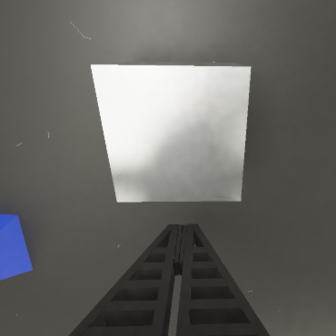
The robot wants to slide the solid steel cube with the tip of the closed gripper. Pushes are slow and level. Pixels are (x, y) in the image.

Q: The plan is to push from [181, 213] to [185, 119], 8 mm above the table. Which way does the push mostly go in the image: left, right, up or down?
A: up

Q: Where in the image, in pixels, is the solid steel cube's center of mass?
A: [181, 124]

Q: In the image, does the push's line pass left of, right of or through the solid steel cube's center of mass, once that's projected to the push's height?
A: Through it

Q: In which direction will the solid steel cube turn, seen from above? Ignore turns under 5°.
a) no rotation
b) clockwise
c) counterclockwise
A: a
